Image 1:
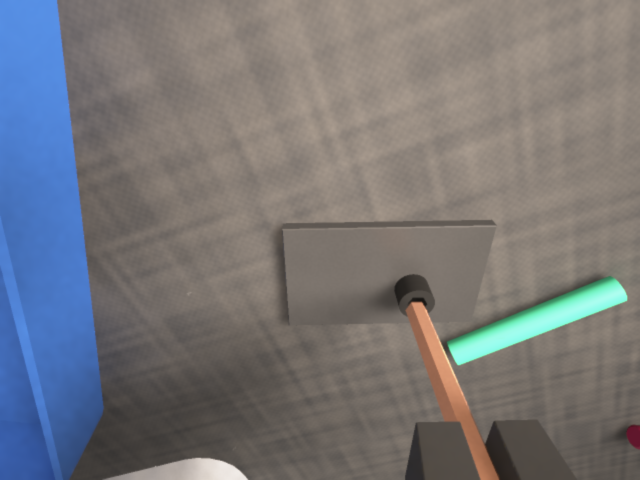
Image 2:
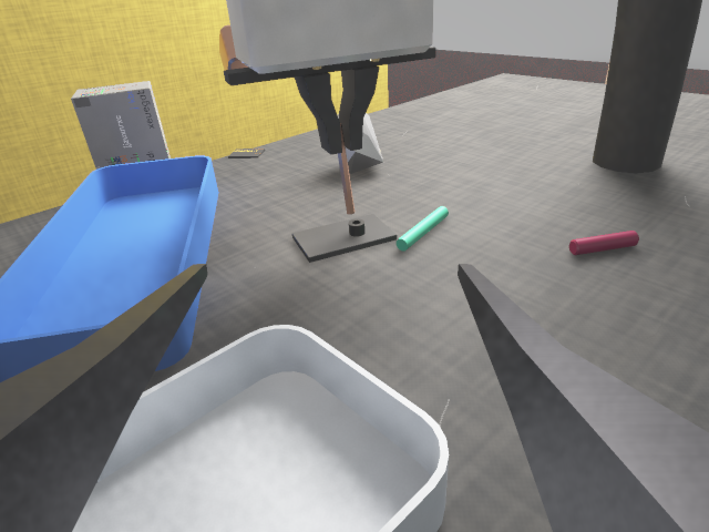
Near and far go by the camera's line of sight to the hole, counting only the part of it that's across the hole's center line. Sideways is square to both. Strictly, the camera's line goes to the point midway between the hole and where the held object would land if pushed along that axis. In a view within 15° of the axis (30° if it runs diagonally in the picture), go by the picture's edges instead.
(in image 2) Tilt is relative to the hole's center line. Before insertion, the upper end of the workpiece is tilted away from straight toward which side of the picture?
Left

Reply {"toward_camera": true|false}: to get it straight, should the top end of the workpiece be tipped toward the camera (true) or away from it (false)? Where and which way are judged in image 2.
{"toward_camera": true}

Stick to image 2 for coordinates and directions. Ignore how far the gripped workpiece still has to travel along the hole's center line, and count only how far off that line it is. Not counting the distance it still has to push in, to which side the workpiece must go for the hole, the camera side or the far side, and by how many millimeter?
To the camera side, 2 mm.

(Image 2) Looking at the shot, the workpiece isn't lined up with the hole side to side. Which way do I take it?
Right
